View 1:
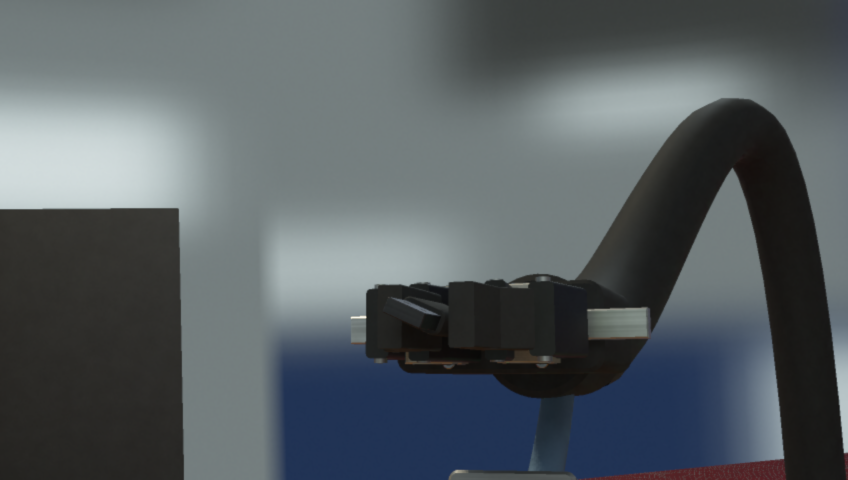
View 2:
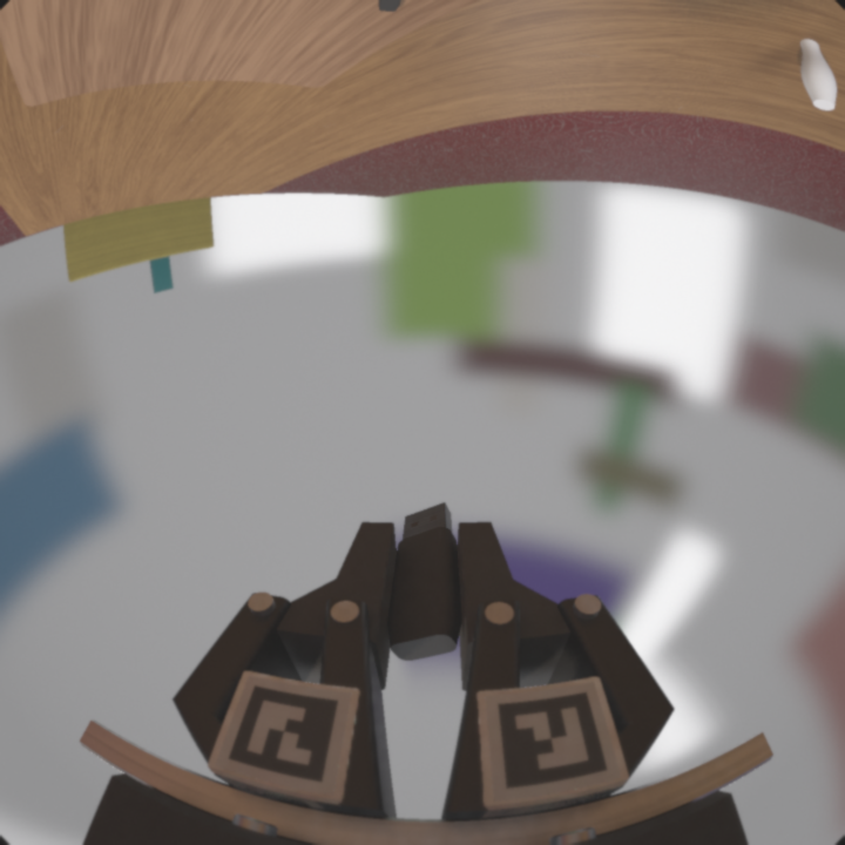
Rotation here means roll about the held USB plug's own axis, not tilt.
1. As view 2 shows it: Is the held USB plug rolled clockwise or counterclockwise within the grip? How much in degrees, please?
counterclockwise, 24°
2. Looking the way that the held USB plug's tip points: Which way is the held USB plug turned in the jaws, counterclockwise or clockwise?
counterclockwise
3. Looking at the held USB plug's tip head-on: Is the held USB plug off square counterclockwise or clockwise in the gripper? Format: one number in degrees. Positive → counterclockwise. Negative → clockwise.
-24
